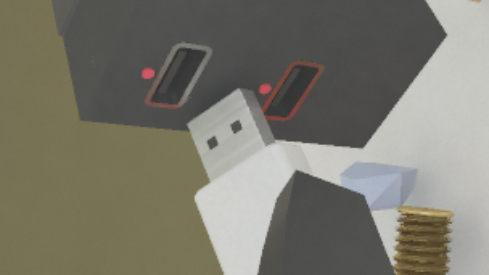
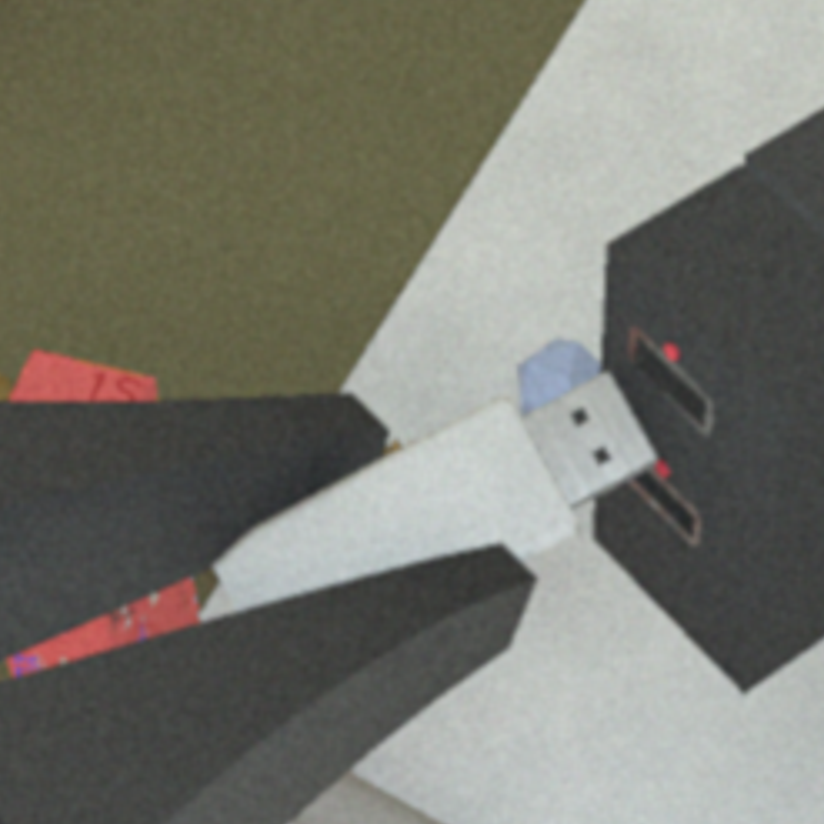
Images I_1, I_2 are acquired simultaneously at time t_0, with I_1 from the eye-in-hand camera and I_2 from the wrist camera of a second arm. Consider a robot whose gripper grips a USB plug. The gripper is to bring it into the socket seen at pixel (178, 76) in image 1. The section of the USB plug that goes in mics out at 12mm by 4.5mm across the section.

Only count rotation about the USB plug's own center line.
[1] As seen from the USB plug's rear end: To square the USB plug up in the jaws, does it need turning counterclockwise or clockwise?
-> counterclockwise
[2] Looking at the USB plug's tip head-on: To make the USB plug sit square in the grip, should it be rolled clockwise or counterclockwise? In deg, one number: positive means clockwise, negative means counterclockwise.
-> 19.8
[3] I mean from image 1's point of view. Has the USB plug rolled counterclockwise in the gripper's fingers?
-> no
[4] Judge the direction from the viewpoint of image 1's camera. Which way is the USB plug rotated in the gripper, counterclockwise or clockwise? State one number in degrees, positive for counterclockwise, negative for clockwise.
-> -19.8
